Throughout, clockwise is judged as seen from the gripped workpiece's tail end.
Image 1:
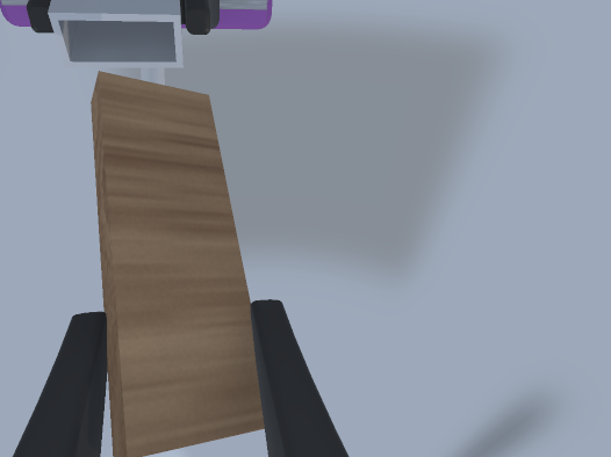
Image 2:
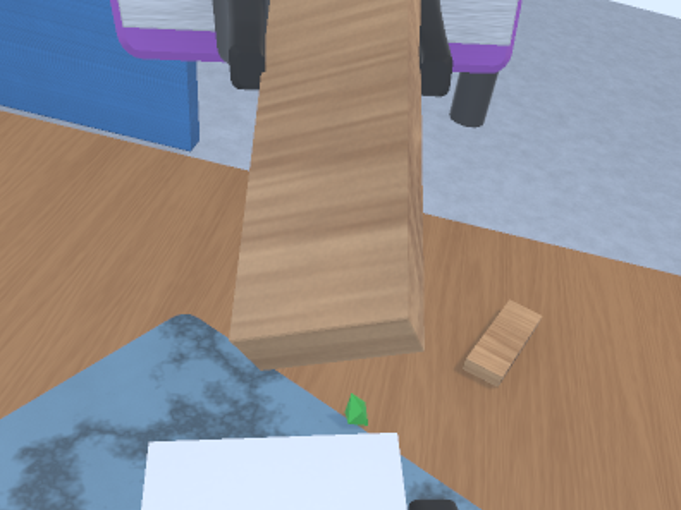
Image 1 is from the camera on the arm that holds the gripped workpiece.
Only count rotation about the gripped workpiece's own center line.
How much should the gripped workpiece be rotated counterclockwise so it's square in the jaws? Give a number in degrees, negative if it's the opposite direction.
22
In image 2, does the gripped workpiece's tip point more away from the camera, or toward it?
Toward
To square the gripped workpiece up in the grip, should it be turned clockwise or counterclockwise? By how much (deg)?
Counterclockwise, 22°
